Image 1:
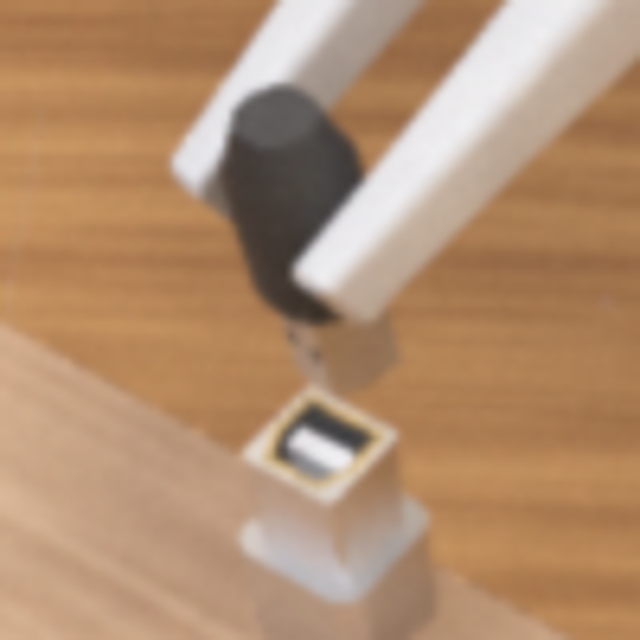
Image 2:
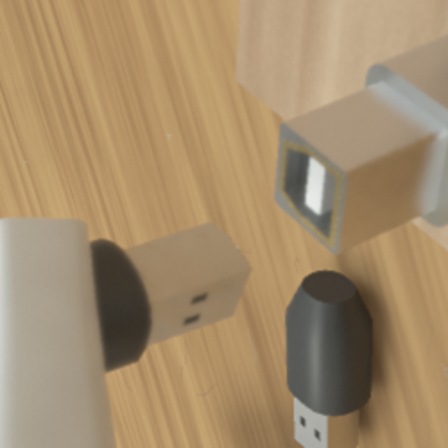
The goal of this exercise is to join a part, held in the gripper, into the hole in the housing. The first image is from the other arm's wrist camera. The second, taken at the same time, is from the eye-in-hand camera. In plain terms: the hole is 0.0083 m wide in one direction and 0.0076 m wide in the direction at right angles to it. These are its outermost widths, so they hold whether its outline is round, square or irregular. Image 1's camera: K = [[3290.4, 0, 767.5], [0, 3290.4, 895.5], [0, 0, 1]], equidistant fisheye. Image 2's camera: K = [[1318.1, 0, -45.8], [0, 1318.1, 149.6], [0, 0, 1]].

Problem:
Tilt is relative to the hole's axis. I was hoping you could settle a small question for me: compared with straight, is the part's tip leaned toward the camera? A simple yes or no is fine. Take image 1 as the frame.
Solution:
Yes
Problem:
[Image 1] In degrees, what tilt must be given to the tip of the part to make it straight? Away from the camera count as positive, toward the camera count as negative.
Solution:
+2°
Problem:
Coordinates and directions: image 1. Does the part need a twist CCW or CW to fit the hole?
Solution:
It needs a 12° twist CCW.
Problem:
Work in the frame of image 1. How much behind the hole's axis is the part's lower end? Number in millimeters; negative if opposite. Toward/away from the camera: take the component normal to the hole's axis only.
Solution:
-1
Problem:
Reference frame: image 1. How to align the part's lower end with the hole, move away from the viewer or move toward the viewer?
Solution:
away
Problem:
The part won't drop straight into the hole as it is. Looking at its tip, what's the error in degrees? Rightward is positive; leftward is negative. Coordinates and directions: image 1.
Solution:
+5°
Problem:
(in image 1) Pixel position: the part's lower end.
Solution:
[346, 364]
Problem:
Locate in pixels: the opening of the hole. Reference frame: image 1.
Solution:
[319, 444]
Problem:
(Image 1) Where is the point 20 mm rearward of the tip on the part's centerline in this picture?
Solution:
[303, 215]
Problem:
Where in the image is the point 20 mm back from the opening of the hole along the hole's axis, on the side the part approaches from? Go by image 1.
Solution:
[295, 303]
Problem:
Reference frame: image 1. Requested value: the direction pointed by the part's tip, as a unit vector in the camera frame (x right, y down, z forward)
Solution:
[0.09, 0.53, 0.84]
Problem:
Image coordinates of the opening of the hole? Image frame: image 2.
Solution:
[308, 188]
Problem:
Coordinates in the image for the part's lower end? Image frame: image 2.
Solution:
[225, 264]
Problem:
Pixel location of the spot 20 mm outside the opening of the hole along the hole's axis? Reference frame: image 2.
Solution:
[145, 260]
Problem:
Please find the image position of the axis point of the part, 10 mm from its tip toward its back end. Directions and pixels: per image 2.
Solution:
[139, 293]
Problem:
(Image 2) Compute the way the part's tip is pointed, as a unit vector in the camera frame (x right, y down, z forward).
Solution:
[0.91, -0.26, 0.32]
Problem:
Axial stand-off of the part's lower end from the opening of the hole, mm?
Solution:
12 mm
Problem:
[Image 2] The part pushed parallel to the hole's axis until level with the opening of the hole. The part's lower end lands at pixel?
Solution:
[318, 222]
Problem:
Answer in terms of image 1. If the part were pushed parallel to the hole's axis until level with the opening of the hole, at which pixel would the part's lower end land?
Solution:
[358, 445]
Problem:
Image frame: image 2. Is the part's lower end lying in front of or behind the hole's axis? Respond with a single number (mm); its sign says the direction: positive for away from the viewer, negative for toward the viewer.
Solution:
1
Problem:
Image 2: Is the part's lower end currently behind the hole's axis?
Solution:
yes
